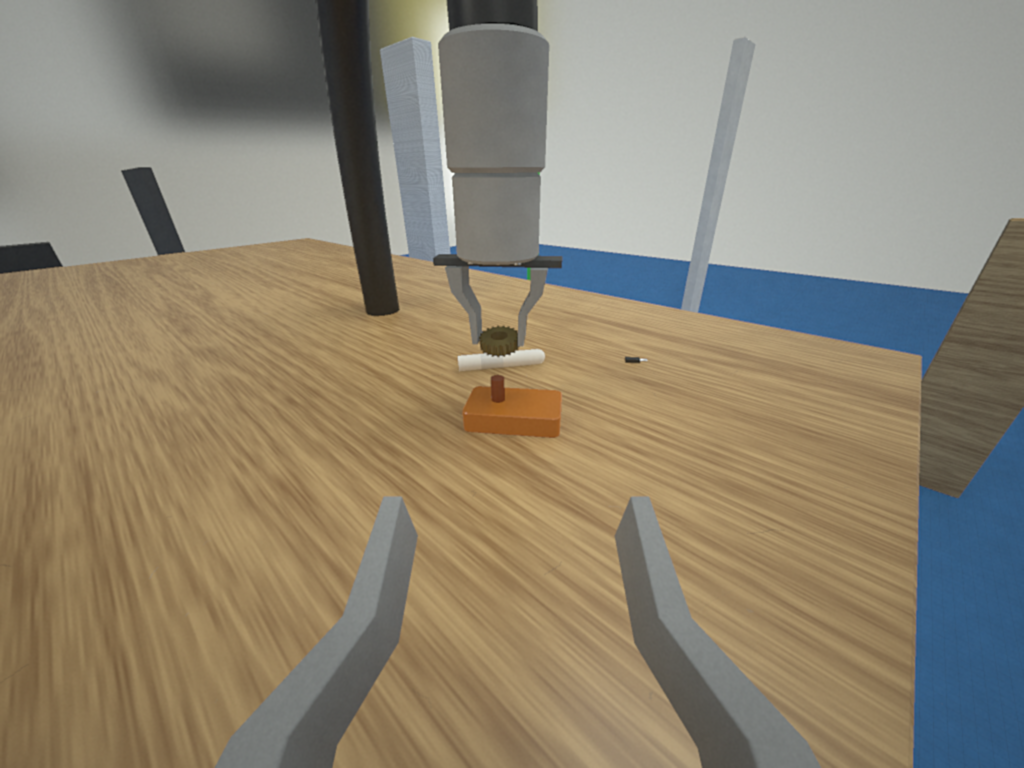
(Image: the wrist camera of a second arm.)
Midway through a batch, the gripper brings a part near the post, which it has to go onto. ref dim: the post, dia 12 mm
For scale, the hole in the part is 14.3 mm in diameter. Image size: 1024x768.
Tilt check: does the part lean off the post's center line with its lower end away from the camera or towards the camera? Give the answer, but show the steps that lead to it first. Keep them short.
If it were straight, the part would be seen about 67° from end-on
It's seen about 57° from end-on
Its top leans 67 - 57 = 10° towards the camera, so its lower end points away from the camera
Answer: away
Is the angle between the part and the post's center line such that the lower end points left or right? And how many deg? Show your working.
Lower end at (500, 346)
10 mm back along its center line: (499, 335)
If it were straight, that would be at (499, 335)
The difference has a component of 0.4 px left
At about 1.2 px/mm, that's 0.4 / 1.2 = 0.3 mm
Its top leans asin(0.3 / 10) = 2° that way, so its lower end points right
Answer: 2 degrees right
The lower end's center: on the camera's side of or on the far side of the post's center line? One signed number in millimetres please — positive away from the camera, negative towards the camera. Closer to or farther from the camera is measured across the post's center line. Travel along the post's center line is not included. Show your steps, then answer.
Lower end at (500, 346), post at (497, 377)
Gap along the axis ≈ 22.9 mm
Pushed straight on, it lands at (500, 370)
Its miss has a component of 7.4 px away from the camera
Scale that way ≈ 0.52 px/mm
Offset = 7.4 / 0.52 = 14.2 mm
Answer: 14.2
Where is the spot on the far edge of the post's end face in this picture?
(497, 374)
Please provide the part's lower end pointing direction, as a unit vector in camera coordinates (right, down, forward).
[0.05, 0.78, 0.62]
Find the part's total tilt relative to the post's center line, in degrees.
10
